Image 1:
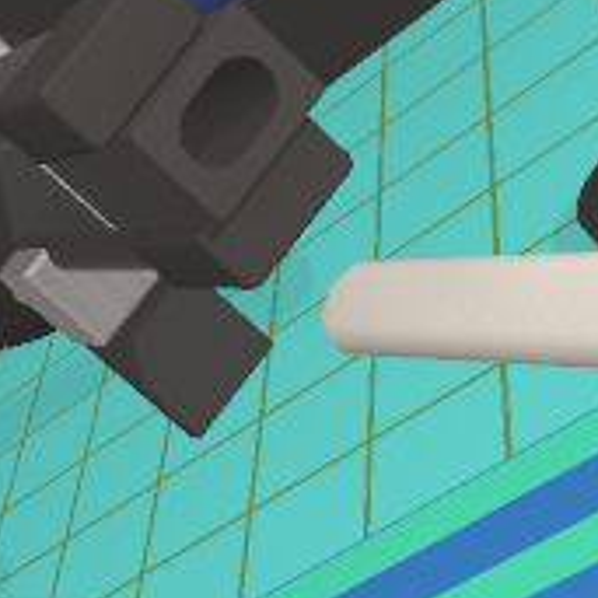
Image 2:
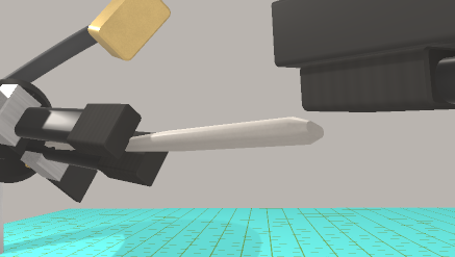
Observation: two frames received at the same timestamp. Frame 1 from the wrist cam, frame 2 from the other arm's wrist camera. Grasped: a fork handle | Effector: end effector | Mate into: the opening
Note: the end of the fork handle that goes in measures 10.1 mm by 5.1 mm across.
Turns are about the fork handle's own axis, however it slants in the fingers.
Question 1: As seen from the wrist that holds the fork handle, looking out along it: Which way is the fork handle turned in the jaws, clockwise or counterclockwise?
Clockwise
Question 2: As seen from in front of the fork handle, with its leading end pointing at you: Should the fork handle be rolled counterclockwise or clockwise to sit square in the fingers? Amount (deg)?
11.7° clockwise
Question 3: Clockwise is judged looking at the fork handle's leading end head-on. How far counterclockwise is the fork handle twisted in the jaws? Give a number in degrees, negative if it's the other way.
+11.7
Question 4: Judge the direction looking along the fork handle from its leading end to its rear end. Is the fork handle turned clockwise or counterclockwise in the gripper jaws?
Counterclockwise
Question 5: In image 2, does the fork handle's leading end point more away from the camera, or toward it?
Toward
